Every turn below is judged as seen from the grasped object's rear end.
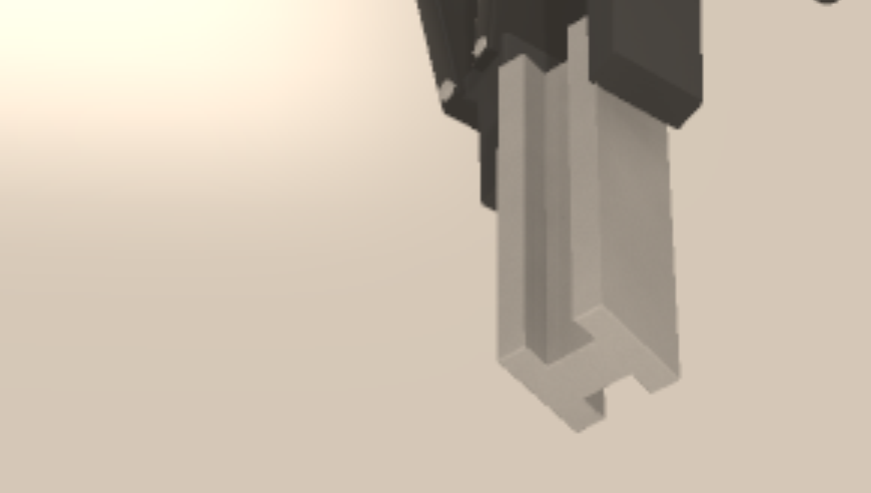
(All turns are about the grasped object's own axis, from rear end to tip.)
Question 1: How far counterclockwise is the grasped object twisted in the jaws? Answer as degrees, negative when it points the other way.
19
